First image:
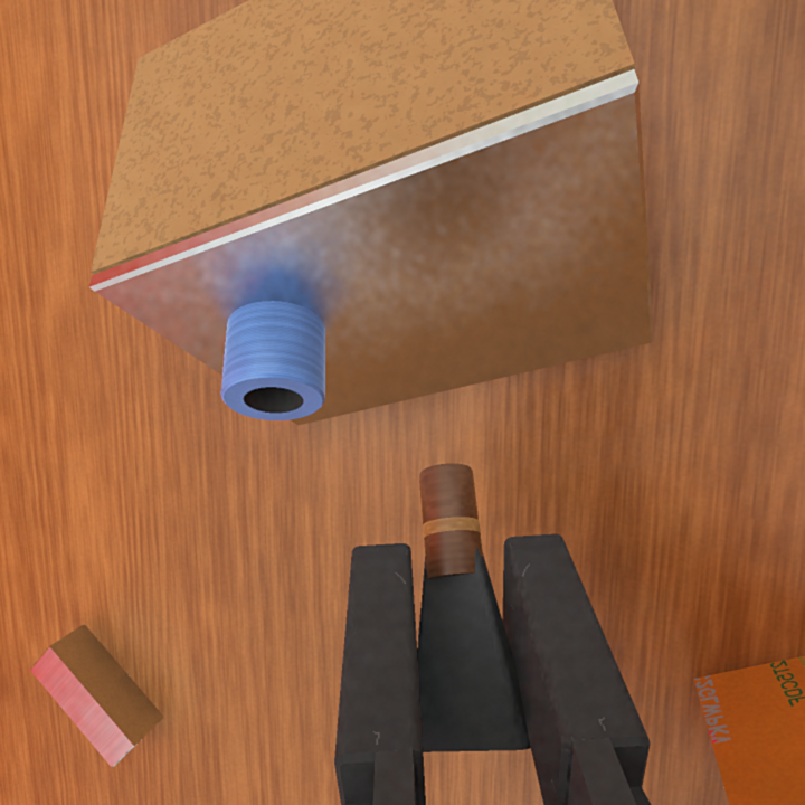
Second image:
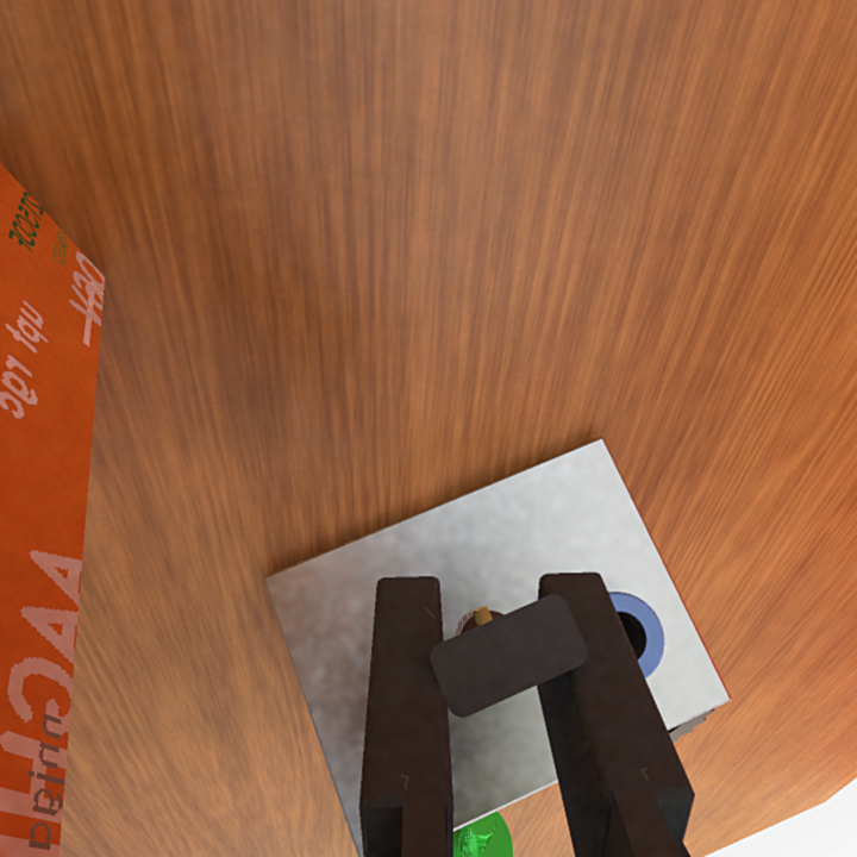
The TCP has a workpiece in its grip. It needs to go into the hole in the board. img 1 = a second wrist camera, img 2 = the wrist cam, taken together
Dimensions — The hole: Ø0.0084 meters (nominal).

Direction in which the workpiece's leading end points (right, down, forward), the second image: [0.00, 0.27, 0.96]
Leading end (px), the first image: (445, 471)
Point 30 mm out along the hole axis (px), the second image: (702, 661)
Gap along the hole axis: 11.5 mm
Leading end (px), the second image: (480, 635)
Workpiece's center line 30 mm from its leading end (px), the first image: (470, 721)
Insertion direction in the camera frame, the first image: [-0.05, -0.90, 0.44]

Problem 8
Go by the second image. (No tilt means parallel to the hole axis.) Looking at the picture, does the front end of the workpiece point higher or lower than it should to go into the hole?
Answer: lower

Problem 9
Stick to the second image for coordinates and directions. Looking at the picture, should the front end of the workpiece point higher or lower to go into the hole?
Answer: higher
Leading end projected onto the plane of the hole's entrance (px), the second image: (474, 629)
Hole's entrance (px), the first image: (273, 400)

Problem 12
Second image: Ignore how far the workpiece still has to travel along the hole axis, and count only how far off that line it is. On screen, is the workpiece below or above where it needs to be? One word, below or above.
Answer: above

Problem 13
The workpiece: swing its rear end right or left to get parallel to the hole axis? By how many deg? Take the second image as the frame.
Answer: Right, 1 deg
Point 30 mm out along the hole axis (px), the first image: (263, 625)
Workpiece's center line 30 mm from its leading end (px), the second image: (505, 652)
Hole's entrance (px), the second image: (620, 638)
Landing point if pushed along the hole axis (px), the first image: (438, 396)
